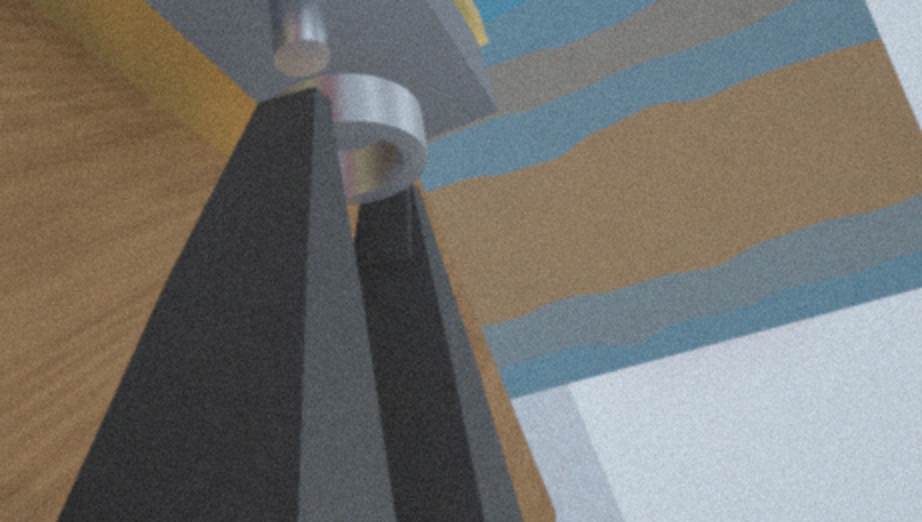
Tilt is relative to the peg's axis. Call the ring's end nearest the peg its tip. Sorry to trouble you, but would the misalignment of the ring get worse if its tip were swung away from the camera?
No

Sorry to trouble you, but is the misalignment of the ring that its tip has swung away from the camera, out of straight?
No

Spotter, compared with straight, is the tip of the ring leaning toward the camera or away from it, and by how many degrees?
Toward the camera, 4°

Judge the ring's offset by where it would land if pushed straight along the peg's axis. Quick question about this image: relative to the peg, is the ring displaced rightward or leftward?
It's displaced rightward.

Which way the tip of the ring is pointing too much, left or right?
It points too much to the right.
